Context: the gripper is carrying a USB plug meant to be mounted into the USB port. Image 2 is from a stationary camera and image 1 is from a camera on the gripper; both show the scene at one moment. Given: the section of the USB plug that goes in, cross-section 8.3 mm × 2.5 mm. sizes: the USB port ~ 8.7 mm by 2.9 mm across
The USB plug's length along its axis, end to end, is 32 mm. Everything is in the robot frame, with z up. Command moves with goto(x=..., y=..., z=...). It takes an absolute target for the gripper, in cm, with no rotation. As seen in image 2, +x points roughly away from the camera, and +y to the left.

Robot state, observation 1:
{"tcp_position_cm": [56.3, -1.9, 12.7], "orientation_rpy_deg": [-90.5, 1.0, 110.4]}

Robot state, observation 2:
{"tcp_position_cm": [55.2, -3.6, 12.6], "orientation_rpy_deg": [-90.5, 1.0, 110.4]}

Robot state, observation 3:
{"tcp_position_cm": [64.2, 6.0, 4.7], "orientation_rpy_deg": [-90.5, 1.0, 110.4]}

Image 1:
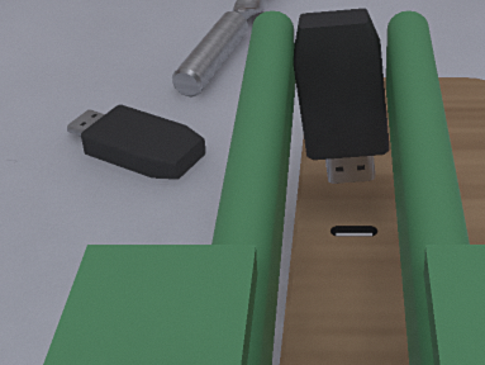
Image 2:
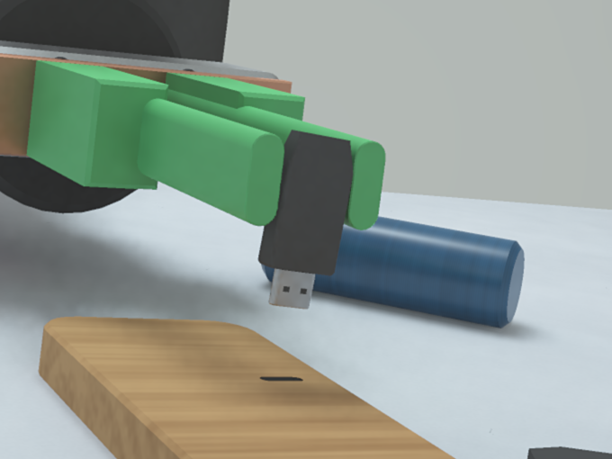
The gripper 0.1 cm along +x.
goto(x=64.3, y=6.0, z=4.7)
